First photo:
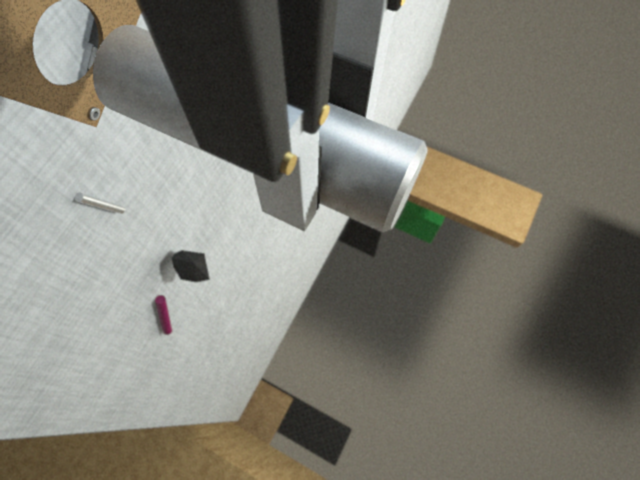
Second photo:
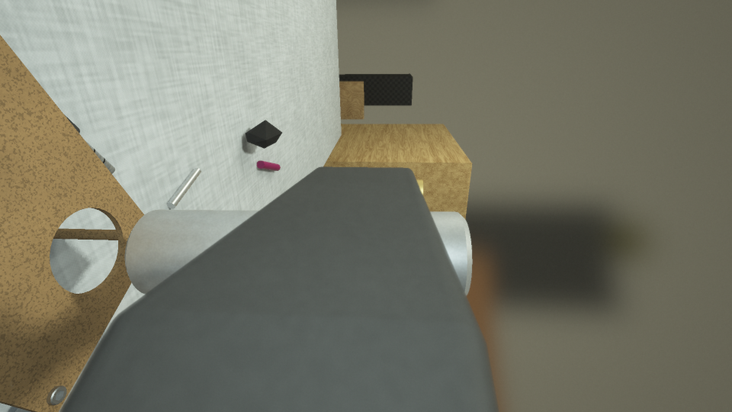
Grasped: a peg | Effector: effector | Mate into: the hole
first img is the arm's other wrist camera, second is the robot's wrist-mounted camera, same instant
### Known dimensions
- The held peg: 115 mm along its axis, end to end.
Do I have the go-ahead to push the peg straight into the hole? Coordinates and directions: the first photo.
Yes. It's lined up and straight, so slide it straight in.
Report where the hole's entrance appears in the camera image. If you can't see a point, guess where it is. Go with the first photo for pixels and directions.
(71, 45)
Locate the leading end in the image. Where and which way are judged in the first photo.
(121, 67)
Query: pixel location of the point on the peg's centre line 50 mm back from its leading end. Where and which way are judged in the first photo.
(236, 116)
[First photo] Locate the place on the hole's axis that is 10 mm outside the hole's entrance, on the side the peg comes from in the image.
(91, 54)
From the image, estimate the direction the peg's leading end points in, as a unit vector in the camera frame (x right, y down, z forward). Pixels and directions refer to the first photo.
[-0.89, -0.42, 0.20]
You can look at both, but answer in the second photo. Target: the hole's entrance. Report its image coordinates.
(91, 250)
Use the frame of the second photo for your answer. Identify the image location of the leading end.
(152, 251)
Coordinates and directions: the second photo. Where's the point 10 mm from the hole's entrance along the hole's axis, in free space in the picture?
(116, 250)
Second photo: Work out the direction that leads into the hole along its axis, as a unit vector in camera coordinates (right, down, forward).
[-1.00, -0.02, 0.06]
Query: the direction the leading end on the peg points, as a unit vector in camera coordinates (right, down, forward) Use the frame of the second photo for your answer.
[-1.00, -0.01, 0.06]
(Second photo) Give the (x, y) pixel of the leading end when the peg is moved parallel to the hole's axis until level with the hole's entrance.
(92, 249)
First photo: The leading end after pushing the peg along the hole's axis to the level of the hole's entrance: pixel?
(71, 45)
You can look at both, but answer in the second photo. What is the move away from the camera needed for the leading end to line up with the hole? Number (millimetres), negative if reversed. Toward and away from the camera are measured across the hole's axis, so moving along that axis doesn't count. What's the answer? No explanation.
-0.3
